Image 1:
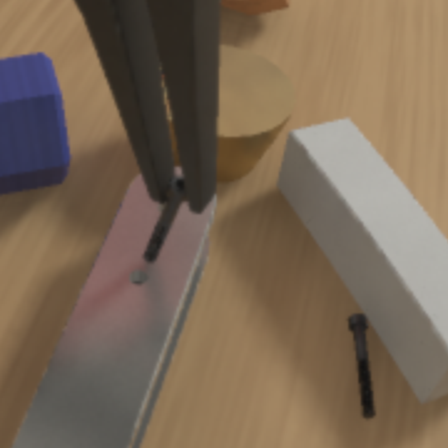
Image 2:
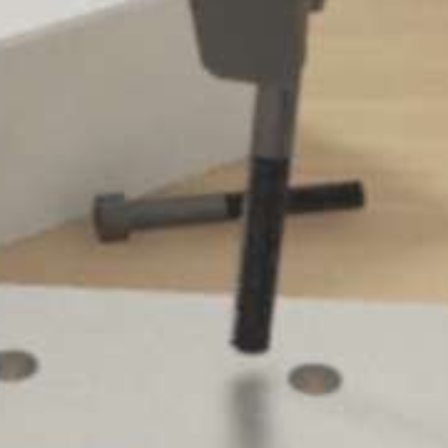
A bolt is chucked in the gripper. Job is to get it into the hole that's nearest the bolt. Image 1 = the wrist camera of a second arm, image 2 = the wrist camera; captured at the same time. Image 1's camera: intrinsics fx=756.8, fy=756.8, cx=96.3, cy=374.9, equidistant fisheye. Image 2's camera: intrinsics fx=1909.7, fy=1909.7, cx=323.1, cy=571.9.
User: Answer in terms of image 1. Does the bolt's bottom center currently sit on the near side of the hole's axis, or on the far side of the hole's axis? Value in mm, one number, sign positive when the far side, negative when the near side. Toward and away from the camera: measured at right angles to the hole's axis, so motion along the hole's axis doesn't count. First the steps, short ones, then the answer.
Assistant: Image 1: bottom at (149, 257), hole at (138, 277)
Image 2: bottom at (249, 347), hole at (315, 379)
Let g be the gap along the axis, d the offset away from image 1's camera, and s the offset to the right in image 1
s ≈ 2.2 mm
In image 1 it looks 4.3 mm out along the axis: 0.61 g + 0.79 d - 0.01 s = 4.3
In image 2 it looks 1.8 mm out along the axis: 0.81 g - 0.18 d + 0.56 s = 1.8
Solving: g = 1.6 mm, d = 4.2 mm
So: 4.2
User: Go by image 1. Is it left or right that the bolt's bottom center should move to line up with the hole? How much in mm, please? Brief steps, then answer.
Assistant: Bottom at (149, 257), hole at (138, 277)
Gap along the axis ≈ 1.7 mm
Pushed straight in, it lands at (149, 262)
Its miss has a component of 10.3 px right
Scale that way ≈ 4.79 px/mm
Offset = 10.3 / 4.79 = 2.2 mm
So: left, 2.2 mm
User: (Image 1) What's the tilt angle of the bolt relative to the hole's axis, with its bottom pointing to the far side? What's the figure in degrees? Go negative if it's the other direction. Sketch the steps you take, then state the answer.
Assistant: Bottom at (149, 257)
20 mm back along its center line: (173, 203)
If it were straight, that would be at (153, 190)
The difference has a component of 9.3 px to the near side
At about 3.83 px/mm, that's 9.3 / 3.83 = 2.4 mm
Its tail end leans asin(2.4 / 20) = 7° that way, so its bottom points to the far side
So: 7
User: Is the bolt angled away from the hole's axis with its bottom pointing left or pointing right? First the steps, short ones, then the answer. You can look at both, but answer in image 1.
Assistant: Bottom at (149, 257)
20 mm back along its center line: (173, 203)
If it were straight, that would be at (153, 190)
The difference has a component of 20.4 px right
At about 5.34 px/mm, that's 20.4 / 5.34 = 3.8 mm
Its tail end leans asin(3.8 / 20) = 11° that way, so its bottom points left
So: left
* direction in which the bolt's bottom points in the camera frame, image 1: [-0.16, 0.37, 0.91]
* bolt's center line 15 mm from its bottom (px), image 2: (273, 133)
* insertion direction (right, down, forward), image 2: [-0.06, 0.75, 0.66]
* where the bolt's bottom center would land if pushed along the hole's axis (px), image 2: (248, 367)
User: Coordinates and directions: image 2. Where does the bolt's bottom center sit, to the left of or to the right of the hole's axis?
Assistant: left
